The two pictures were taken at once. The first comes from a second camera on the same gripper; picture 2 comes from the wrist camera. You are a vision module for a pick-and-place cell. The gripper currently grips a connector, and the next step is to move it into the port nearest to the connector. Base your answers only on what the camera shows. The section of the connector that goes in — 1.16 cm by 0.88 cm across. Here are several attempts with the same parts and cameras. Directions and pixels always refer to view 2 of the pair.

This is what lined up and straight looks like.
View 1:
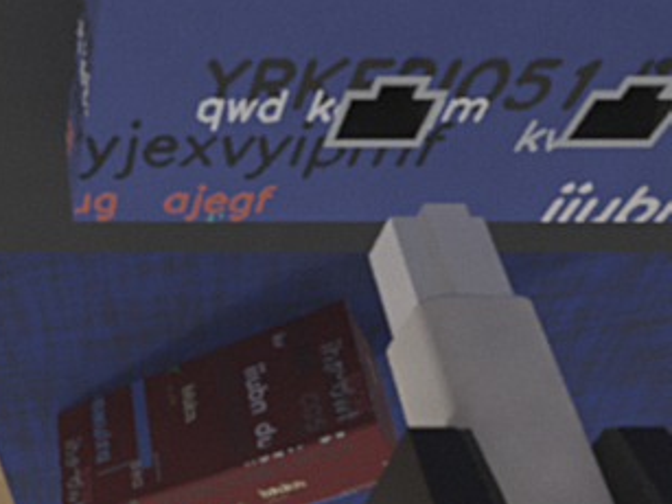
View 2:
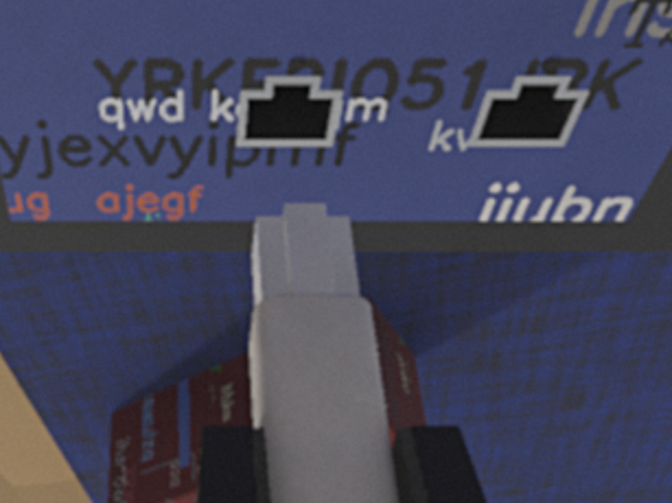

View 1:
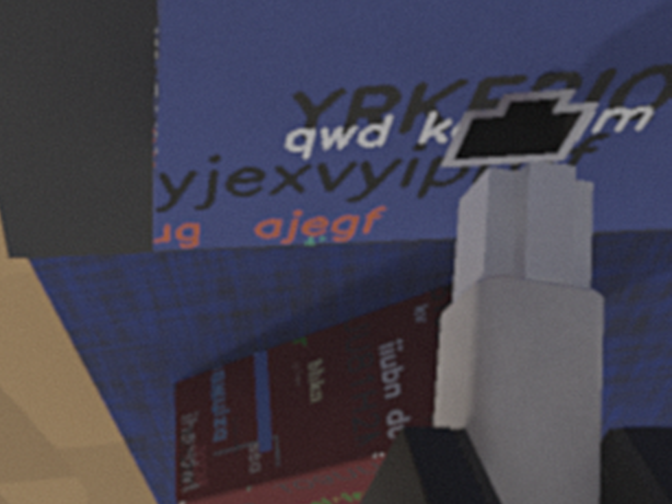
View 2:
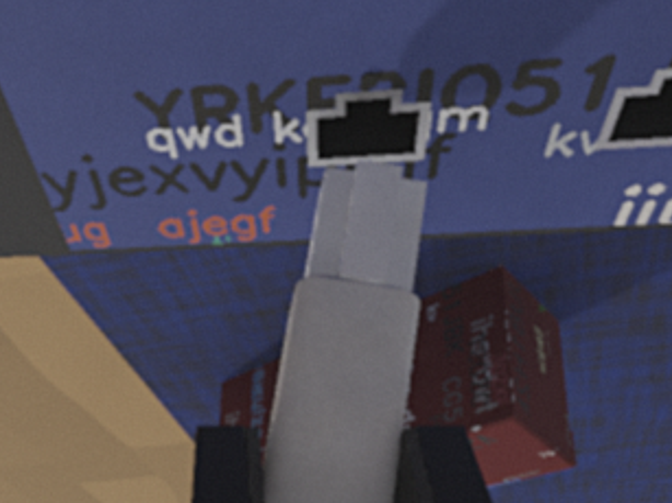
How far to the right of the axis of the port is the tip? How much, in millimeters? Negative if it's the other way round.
+0.4
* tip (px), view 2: [371, 189]
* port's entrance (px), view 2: [366, 135]
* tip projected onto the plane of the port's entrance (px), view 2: [370, 145]

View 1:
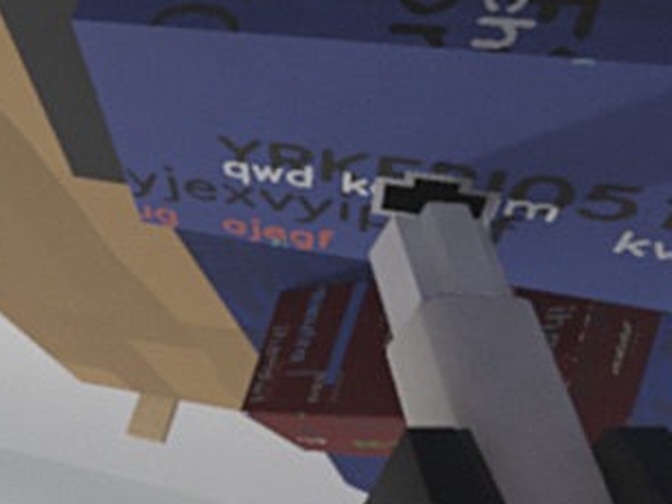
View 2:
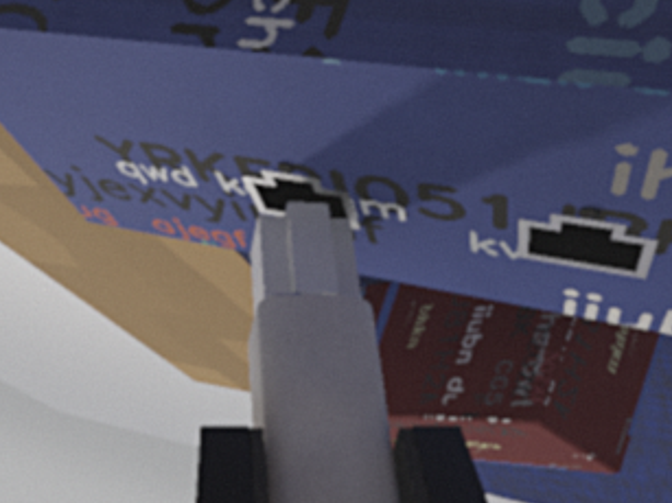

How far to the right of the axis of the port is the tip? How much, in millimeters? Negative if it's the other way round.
+1.1
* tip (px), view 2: [299, 235]
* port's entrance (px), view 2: [301, 202]
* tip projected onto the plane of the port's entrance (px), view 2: [307, 212]

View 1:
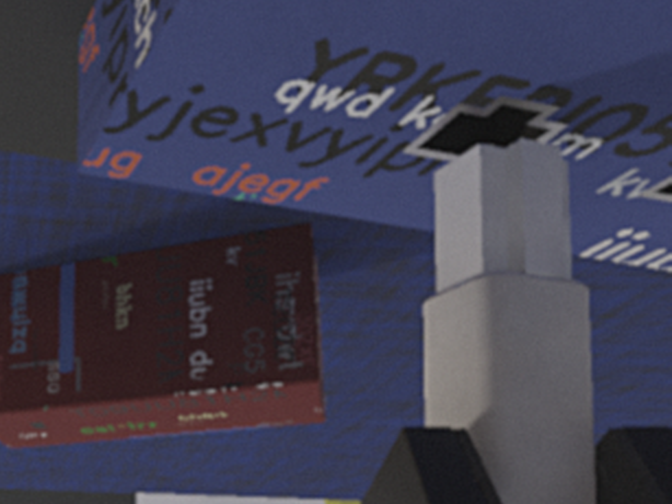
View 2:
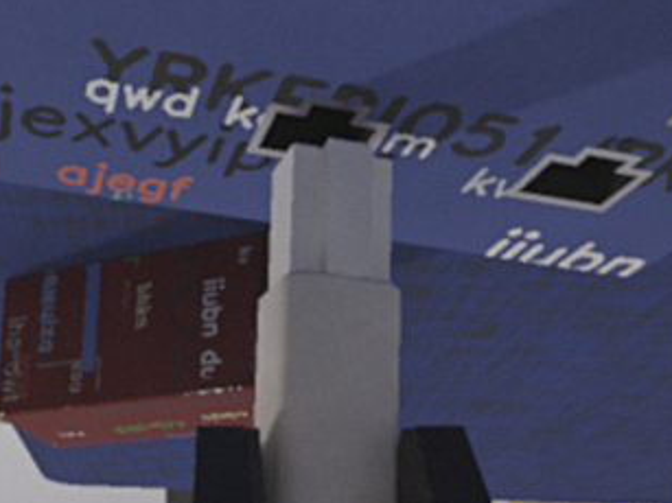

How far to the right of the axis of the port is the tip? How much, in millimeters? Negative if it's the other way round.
+1.7
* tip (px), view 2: [331, 164]
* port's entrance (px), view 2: [316, 138]
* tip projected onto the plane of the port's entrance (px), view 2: [331, 139]
